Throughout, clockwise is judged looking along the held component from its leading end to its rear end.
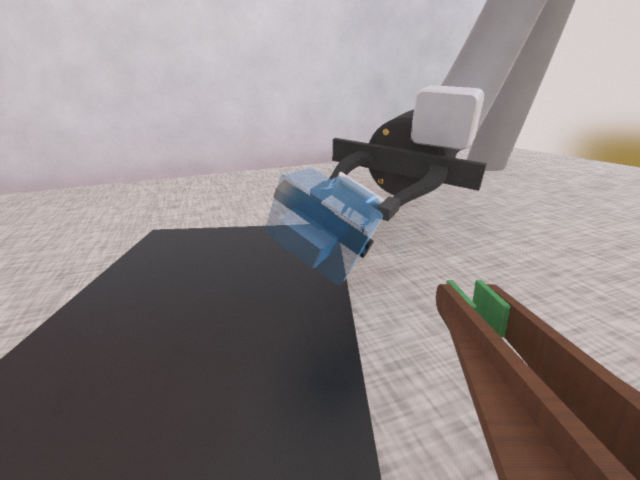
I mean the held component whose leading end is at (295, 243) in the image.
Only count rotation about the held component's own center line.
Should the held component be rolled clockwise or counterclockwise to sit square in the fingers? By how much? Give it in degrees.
counterclockwise, 20°

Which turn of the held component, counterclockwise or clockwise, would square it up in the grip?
counterclockwise

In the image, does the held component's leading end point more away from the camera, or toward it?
toward
